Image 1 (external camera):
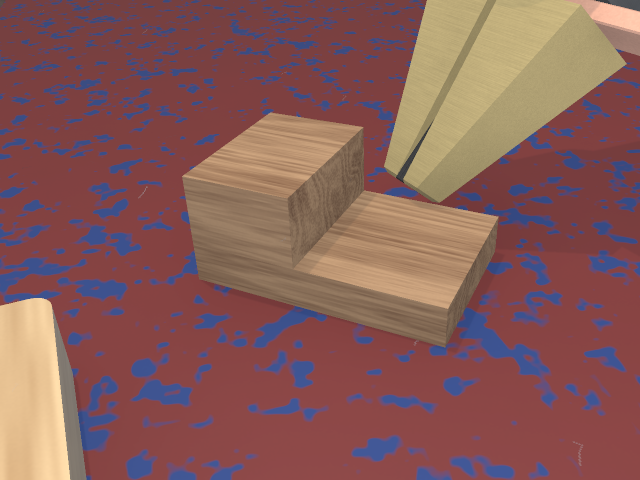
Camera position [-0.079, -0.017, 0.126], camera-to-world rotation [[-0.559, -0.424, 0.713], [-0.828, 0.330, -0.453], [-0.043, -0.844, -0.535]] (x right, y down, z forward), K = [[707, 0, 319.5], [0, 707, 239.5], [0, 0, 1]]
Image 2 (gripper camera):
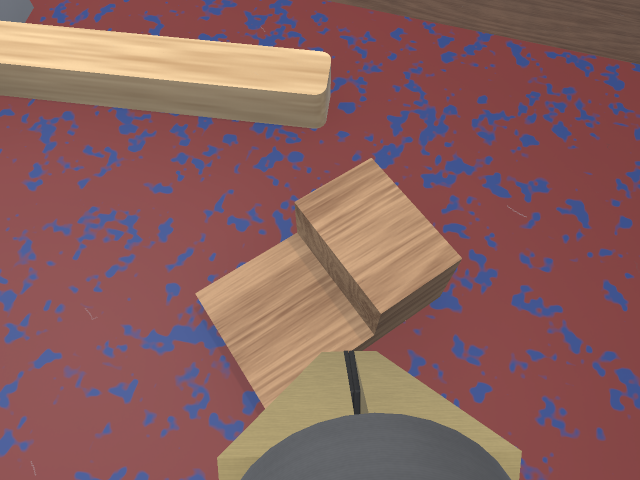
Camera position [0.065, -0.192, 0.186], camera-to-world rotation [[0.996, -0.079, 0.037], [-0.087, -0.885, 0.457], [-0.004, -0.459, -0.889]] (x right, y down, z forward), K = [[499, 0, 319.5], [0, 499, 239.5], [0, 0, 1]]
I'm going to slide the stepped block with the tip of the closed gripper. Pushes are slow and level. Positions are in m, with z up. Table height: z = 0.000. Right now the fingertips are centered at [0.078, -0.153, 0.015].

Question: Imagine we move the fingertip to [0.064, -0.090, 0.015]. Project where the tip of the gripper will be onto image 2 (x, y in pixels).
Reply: [295, 211]

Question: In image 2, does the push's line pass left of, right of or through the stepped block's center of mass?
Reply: Left of it

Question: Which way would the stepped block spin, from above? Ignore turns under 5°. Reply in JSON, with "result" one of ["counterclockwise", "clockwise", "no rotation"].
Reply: {"result": "clockwise"}

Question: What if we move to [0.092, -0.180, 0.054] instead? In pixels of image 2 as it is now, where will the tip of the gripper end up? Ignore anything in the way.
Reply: [423, 431]

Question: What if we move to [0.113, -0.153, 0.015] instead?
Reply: [451, 357]

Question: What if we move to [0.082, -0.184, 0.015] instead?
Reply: [374, 464]
